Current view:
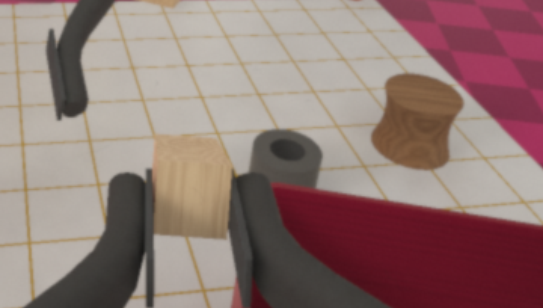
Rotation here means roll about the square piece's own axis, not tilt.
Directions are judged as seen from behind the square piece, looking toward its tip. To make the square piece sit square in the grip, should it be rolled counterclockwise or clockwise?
Counterclockwise

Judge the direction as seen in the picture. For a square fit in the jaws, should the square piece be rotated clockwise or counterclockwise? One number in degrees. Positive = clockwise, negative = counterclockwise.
-4

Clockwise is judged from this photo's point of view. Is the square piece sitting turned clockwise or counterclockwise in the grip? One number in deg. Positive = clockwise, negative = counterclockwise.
4
